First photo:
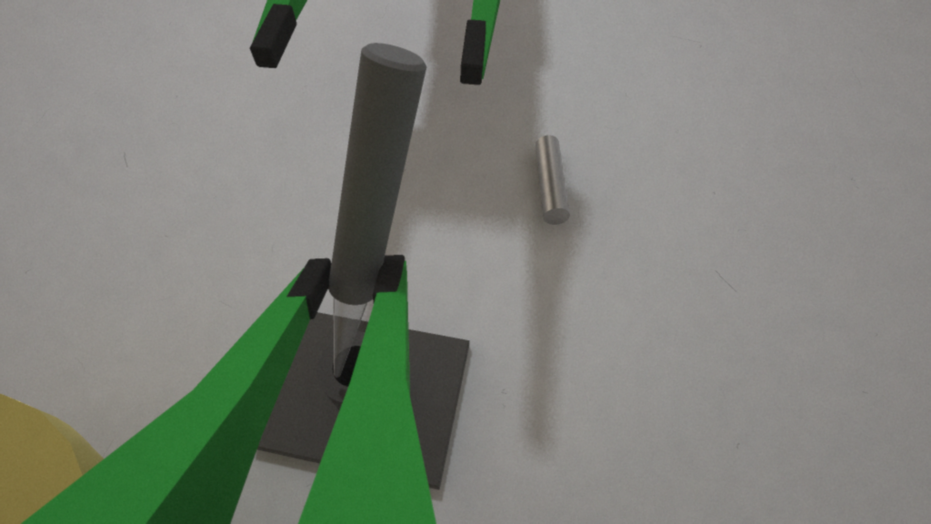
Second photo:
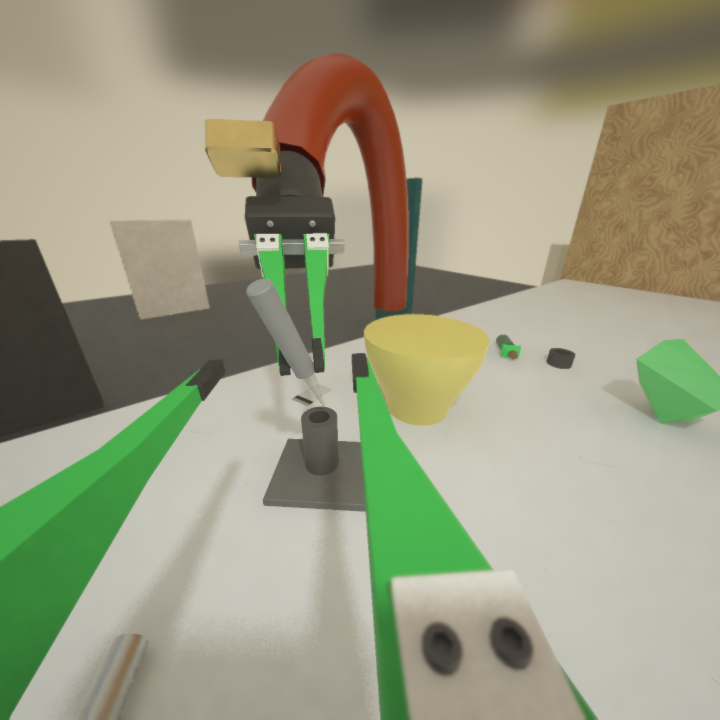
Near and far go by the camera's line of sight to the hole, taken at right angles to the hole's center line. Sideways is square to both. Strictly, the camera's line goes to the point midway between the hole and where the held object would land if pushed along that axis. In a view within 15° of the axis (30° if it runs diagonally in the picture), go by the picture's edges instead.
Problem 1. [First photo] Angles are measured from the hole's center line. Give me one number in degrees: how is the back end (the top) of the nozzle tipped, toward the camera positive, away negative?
-7°

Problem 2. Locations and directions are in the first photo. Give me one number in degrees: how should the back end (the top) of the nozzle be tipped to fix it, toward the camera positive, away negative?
+7°

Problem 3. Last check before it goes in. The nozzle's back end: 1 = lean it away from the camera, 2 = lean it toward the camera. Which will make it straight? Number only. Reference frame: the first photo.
2

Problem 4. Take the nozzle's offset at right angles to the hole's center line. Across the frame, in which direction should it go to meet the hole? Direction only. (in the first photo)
right

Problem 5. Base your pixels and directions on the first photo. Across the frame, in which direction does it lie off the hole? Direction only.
left

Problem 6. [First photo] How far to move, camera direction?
2.3 mm away from the camera.

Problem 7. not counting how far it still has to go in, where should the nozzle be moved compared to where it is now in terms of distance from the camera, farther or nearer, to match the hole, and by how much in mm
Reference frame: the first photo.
farther, 2.3 mm

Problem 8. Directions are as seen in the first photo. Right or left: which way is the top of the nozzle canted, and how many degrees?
Right, 24 degrees

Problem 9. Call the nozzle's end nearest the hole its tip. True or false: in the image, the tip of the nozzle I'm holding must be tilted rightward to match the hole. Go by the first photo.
True

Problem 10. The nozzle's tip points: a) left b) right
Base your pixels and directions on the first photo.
a
